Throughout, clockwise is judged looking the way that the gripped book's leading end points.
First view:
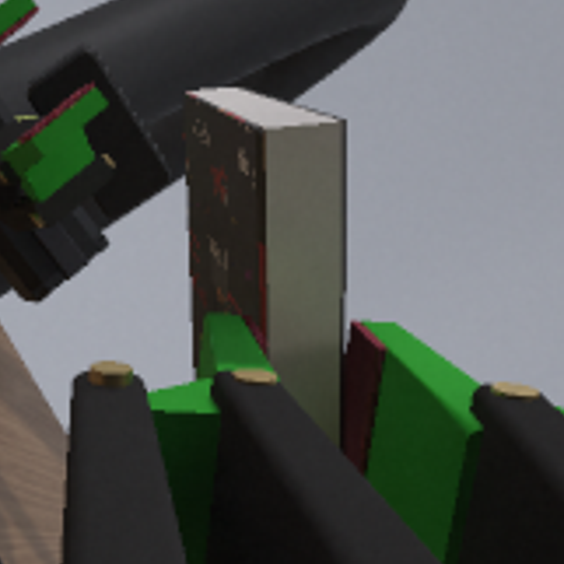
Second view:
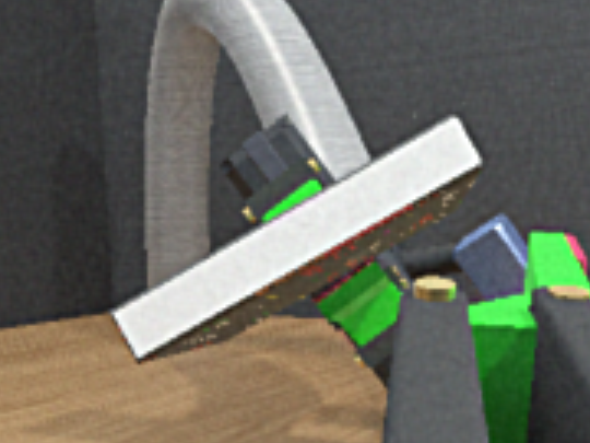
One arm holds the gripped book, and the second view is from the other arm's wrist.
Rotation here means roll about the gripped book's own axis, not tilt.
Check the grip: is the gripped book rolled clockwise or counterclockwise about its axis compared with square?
counterclockwise
